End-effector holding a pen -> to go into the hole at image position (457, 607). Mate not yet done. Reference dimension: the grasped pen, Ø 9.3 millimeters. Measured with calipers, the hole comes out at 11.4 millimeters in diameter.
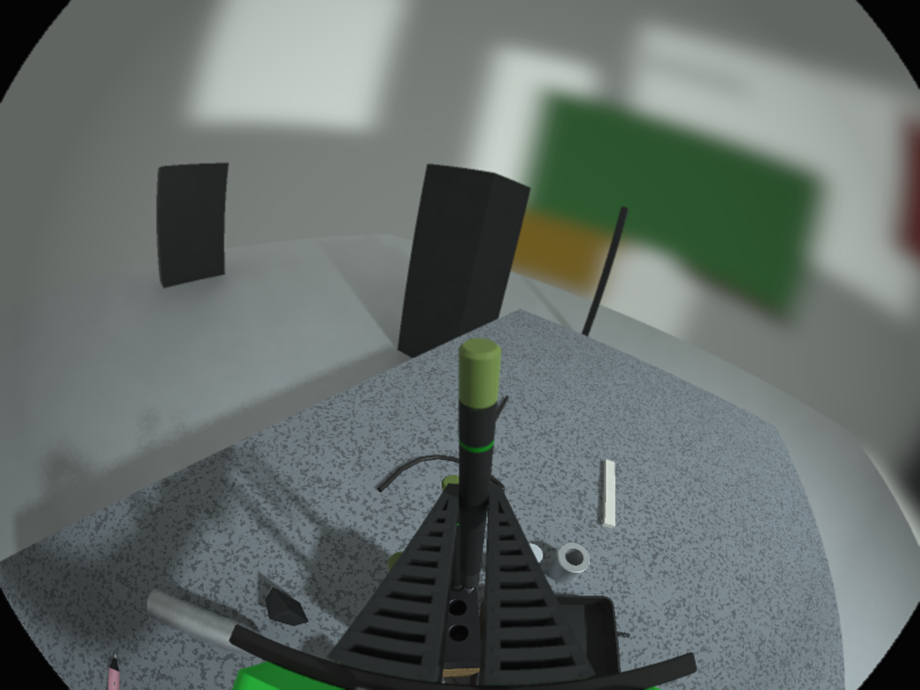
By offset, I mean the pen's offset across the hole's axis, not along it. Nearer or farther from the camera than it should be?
nearer
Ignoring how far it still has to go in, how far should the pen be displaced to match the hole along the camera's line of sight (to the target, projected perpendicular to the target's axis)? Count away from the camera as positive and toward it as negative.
+5 mm
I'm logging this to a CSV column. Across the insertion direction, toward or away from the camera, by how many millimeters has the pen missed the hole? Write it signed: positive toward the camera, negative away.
5
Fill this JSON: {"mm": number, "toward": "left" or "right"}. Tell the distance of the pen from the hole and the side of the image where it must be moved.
{"mm": 6, "toward": "left"}
